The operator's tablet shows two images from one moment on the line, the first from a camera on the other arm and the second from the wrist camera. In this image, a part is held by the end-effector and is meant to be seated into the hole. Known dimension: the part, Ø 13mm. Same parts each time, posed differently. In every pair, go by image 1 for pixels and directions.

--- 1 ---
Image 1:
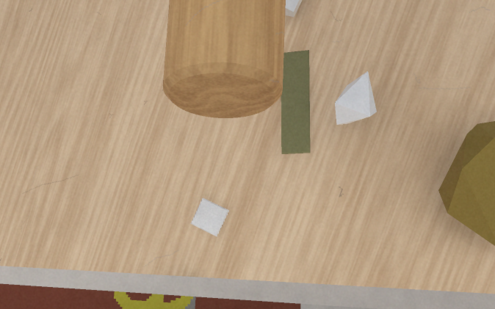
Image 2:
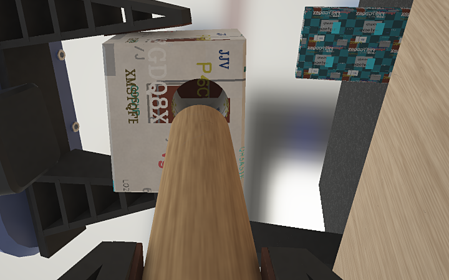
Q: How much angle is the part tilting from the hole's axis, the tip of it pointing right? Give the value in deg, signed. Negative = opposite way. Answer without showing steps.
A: 0.0

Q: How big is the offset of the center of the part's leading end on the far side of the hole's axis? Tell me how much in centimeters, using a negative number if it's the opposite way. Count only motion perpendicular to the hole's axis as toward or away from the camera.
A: -0.01

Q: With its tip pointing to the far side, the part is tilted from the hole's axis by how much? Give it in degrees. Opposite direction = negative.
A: 0.1

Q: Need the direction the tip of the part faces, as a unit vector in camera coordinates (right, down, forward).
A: [-0.07, 0.99, -0.16]

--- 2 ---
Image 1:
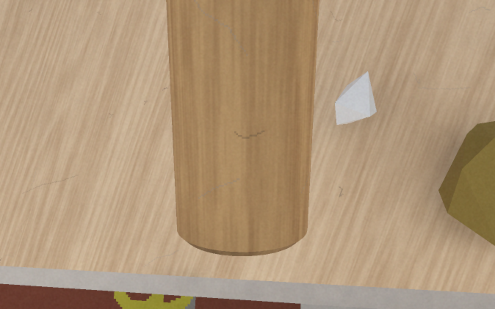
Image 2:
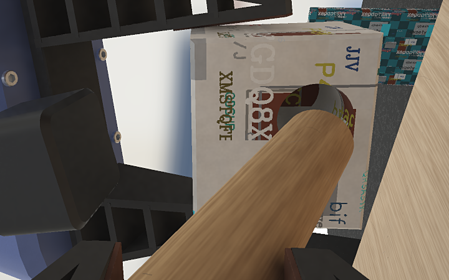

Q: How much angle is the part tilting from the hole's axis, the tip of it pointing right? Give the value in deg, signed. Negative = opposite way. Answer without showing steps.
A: 3.1

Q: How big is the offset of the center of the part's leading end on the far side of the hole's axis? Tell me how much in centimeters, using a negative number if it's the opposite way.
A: -0.11

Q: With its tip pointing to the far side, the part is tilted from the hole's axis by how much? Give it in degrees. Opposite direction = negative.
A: 28.9

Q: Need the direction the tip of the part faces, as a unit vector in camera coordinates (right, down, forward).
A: [0.04, 0.94, 0.33]

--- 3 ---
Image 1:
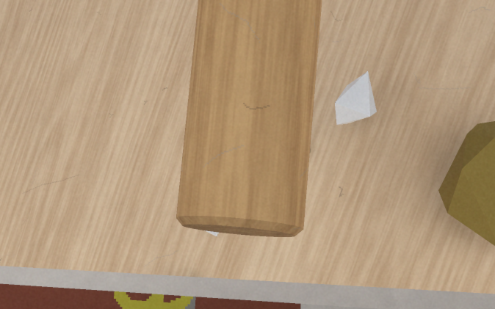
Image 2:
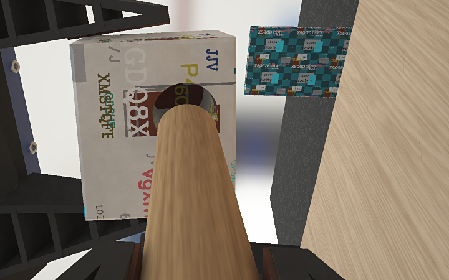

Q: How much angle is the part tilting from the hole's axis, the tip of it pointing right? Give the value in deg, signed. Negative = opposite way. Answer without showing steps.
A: -2.3

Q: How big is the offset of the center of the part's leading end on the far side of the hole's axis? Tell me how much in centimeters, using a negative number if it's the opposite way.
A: -0.06

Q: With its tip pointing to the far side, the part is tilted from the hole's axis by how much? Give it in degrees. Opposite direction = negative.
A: 4.5

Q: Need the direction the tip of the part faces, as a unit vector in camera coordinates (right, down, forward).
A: [-0.10, 0.99, -0.08]

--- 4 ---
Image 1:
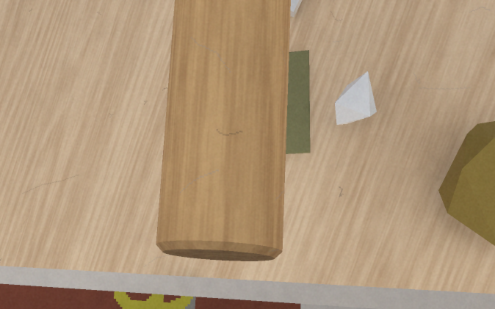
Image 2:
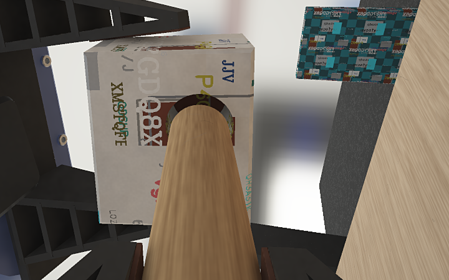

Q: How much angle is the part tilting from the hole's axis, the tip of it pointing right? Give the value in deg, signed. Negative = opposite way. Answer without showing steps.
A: 0.0

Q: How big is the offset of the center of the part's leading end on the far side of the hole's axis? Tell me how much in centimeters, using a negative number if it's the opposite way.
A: 0.00

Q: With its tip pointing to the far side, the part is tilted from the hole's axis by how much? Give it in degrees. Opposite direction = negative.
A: 0.0

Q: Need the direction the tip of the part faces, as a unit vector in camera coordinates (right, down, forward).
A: [-0.07, 0.99, -0.16]

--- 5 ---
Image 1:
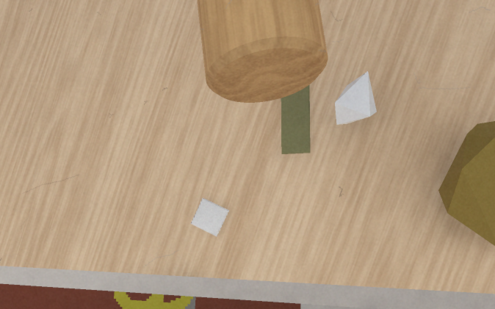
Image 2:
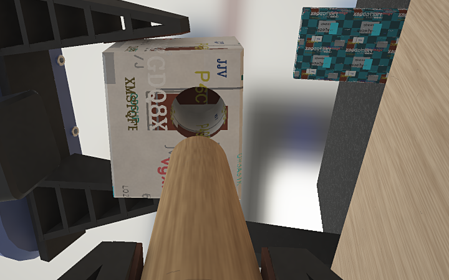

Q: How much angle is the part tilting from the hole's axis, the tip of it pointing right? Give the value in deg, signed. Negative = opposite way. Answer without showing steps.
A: 9.3

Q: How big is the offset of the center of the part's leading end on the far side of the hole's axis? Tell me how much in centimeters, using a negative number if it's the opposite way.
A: -0.07

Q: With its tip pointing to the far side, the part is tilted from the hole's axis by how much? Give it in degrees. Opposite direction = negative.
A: -1.2

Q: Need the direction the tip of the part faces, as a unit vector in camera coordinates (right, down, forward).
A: [0.09, 0.98, -0.19]

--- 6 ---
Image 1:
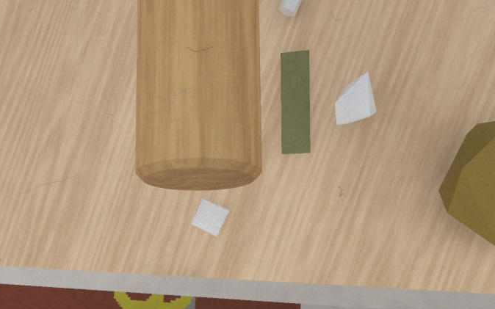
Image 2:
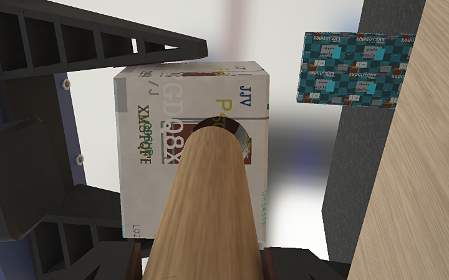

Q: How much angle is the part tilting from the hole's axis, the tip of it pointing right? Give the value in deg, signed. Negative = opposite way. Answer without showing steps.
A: 3.7

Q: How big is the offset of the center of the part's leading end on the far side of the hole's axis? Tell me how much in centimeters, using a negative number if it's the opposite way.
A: -0.15

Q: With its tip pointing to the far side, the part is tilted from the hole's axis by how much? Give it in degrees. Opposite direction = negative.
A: 2.6

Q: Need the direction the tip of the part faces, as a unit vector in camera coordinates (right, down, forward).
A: [0.00, 0.99, -0.11]
